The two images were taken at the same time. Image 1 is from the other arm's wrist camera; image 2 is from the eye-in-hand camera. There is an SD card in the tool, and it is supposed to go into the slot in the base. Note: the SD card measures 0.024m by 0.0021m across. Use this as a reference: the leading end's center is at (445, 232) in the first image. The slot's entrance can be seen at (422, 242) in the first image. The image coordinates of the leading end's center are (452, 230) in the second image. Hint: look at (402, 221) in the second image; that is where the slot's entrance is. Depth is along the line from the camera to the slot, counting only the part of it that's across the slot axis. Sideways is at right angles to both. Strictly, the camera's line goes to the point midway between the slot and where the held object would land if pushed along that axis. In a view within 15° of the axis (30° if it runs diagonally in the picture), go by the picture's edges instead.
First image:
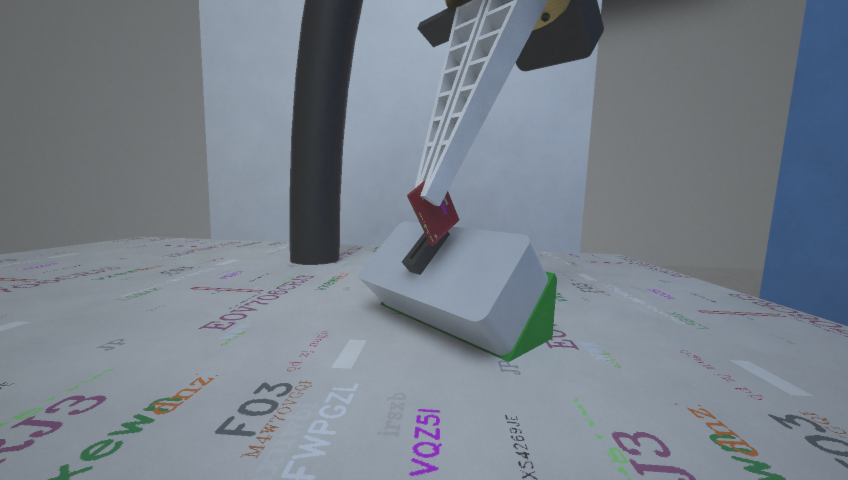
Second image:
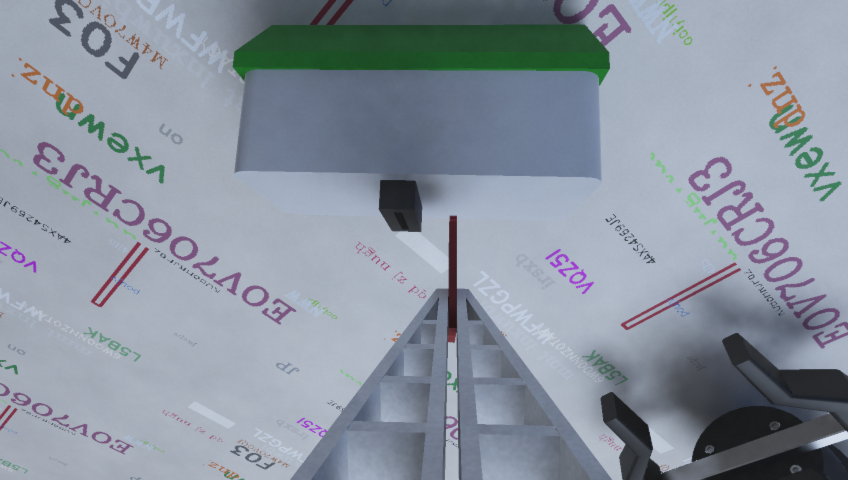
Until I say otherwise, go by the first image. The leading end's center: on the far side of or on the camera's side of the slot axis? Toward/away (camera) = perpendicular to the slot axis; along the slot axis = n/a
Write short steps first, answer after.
The first image: leading end at (445, 232), slot at (422, 242)
The second image: leading end at (452, 230), slot at (402, 221)
Let g be the gap along the axis, d the offset away from the first image's camera, and s the offset to the right in the first image
s ≈ 14.0 mm
In the first image it looks -3.0 mm out along the axis: 0.83 g + 0.55 d - 0.02 s = -3.0
In the second image it looks 15.5 mm across the axis (right is positive): -0.92 d + 0.4 s = 15.5
Solving: g = 3.9 mm, d = -10.8 mm
Answer: camera's side

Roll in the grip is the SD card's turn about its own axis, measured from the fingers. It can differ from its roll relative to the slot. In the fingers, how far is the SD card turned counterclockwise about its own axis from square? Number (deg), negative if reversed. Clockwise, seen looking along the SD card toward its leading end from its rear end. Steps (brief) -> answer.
Across its leading end, its midline runs from (431, 245) to (458, 219)
Square in the fingers, that would run from (432, 245) to (458, 219)
So it's rolled about 1° clockwise
Answer: -1

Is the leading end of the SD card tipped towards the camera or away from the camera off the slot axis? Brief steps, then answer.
Leading end at (445, 232)
30 mm back along its center line: (425, 185)
If it were straight, that would be at (418, 191)
The difference has a component of 1.7 px away from the camera
At about 0.88 px/mm, that's 1.7 / 0.88 = 1.9 mm
Its rear end leans asin(1.9 / 30) = 4° that way, so its leading end points towards the camera
Answer: towards

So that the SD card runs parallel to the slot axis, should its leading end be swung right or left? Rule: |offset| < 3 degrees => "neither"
right
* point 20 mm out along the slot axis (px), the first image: (404, 218)
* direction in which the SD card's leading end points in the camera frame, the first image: [0.38, 0.78, 0.50]
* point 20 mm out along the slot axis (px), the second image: (399, 283)
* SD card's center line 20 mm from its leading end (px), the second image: (452, 294)
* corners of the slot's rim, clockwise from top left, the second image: (393, 212), (402, 212), (409, 229), (401, 229)
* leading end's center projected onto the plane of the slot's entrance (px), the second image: (452, 218)
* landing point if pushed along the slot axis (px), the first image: (448, 237)

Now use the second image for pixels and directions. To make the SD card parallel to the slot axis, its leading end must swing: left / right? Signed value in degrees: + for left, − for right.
-1
